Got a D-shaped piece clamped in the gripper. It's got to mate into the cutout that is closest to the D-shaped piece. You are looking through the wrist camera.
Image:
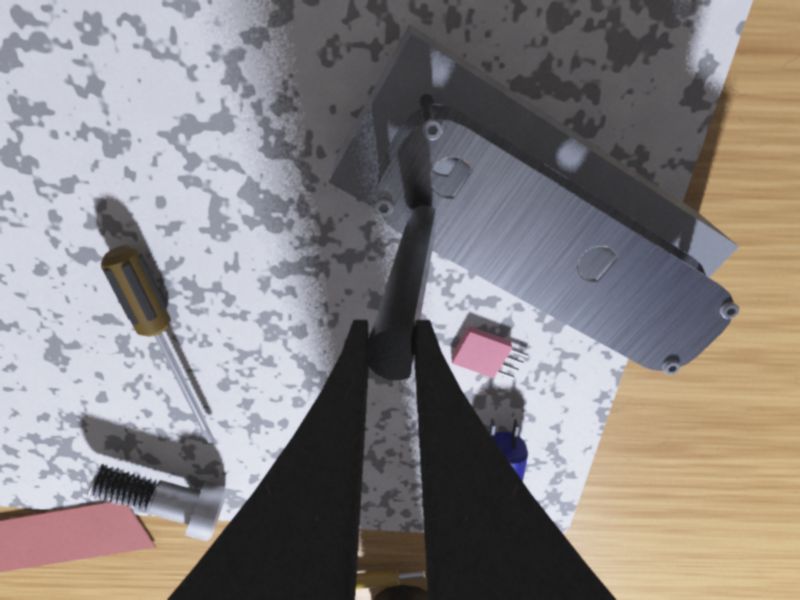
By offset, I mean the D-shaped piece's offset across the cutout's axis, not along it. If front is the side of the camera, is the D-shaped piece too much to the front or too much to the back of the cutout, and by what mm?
Too much to the back, 11.4 mm.

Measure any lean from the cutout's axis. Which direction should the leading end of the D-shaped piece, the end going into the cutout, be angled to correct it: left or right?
left

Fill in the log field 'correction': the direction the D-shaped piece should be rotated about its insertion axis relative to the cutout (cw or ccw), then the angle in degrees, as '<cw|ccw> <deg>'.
cw 31

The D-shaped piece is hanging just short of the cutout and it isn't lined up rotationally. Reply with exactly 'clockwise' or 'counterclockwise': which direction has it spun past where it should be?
counterclockwise

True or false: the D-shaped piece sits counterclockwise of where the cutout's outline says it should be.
True.

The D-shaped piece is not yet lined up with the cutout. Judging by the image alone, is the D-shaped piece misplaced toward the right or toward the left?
Toward the left

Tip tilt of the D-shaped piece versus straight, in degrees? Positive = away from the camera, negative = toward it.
+5°

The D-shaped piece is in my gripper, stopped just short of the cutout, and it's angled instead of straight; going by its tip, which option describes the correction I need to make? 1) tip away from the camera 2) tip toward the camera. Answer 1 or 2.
2
